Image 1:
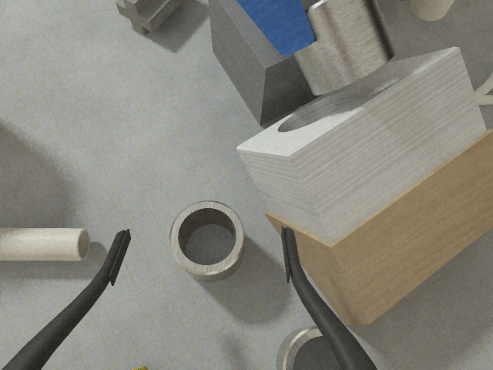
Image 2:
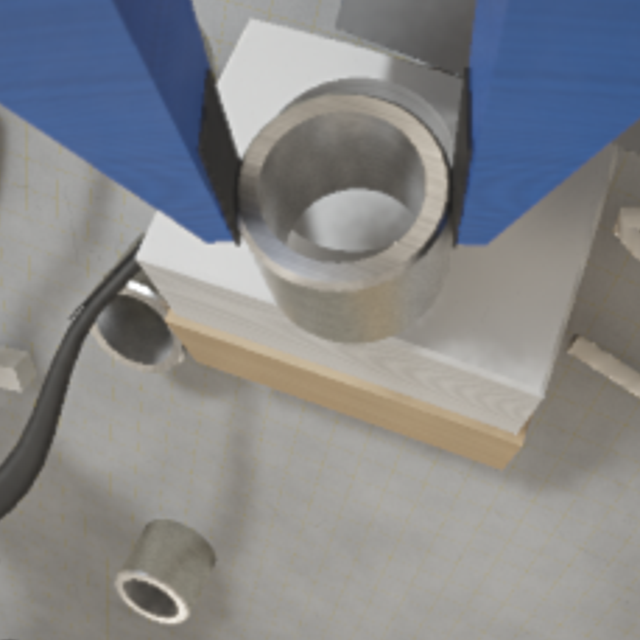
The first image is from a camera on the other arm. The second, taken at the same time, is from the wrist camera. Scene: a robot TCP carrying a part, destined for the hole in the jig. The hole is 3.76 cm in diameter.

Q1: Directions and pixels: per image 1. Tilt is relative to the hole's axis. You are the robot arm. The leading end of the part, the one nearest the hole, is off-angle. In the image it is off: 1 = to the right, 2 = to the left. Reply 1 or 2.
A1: 1

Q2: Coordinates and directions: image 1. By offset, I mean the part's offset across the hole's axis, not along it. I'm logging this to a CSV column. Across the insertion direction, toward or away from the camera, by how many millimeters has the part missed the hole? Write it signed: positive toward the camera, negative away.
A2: 15

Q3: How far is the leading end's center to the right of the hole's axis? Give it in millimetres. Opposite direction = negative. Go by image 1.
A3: 18

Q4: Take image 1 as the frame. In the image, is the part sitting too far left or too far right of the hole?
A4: Right
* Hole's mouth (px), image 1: (317, 110)
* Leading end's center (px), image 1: (352, 72)
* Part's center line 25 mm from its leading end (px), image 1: (323, 8)
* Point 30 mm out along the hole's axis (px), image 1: (286, 43)
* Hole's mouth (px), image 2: (356, 160)
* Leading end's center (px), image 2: (355, 253)
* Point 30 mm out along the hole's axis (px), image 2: (350, 76)
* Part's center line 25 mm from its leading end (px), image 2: (343, 191)
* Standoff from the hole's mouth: 10 mm
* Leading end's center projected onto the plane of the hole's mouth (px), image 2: (357, 273)
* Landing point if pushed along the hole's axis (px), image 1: (362, 96)

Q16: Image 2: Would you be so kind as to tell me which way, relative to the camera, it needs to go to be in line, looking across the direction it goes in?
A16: Away from the camera
